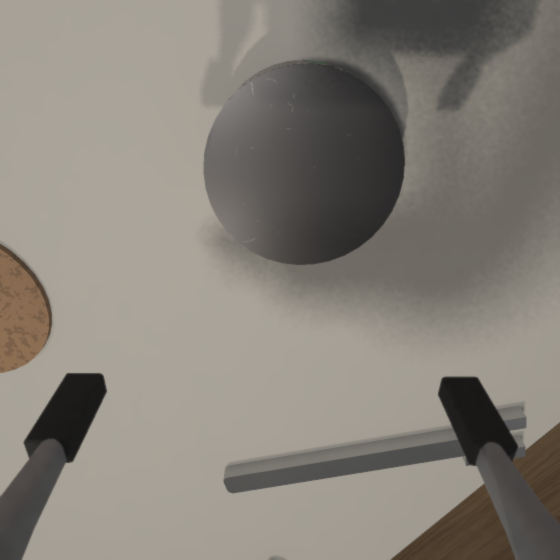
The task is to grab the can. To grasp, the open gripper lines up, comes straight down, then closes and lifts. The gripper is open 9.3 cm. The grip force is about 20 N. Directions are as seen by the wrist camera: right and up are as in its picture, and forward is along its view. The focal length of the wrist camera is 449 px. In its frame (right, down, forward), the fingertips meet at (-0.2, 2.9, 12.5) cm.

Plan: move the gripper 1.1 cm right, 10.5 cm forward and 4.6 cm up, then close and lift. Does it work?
No
